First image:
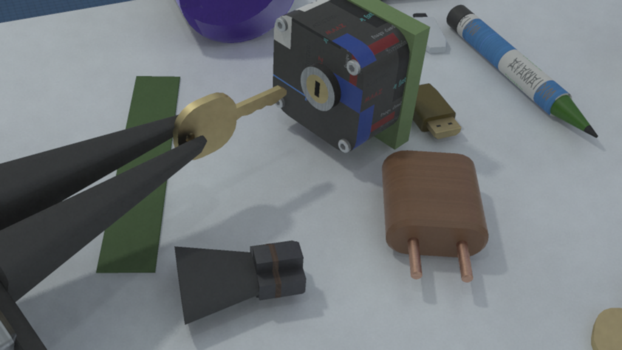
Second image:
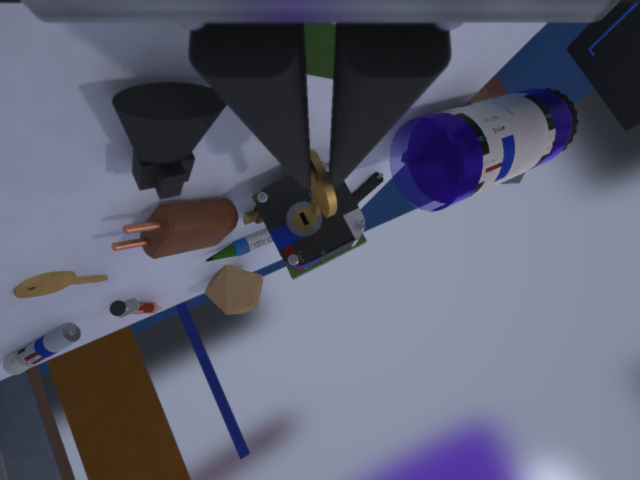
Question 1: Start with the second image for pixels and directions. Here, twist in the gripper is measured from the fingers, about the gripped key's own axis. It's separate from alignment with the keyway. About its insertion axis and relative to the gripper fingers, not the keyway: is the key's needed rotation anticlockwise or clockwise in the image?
clockwise

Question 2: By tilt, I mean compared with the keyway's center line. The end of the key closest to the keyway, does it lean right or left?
It leans left.

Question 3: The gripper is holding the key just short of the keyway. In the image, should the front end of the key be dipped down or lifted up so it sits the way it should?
up

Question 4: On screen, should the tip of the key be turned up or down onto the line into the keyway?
up

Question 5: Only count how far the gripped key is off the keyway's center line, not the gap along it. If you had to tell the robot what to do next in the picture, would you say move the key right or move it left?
I'd say move it left.
